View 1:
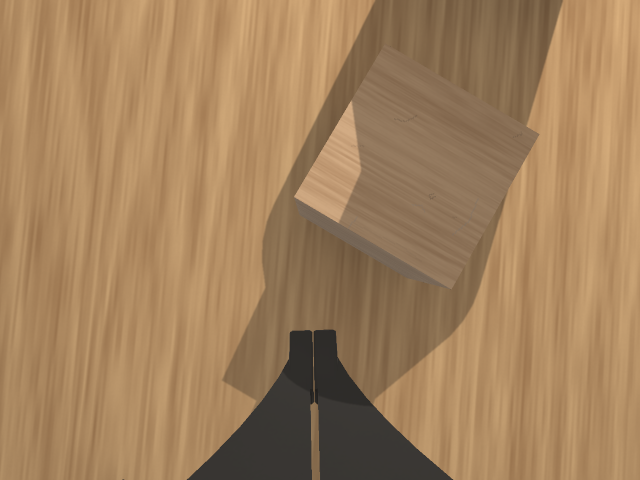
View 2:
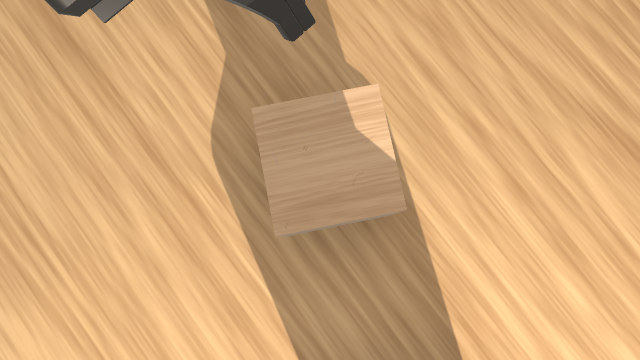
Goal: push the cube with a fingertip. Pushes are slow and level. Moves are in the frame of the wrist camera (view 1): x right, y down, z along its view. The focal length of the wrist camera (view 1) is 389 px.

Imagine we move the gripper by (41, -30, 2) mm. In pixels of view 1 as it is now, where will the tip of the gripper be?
(452, 234)

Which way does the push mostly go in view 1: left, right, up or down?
right

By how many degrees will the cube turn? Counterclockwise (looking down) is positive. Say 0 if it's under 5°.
29

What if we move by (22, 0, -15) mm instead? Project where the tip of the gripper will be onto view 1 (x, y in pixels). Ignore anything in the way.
(399, 352)

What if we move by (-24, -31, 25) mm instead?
(245, 232)

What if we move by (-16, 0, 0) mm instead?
(256, 338)

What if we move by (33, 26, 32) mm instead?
(403, 386)

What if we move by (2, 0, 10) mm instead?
(319, 329)

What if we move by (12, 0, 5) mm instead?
(354, 333)
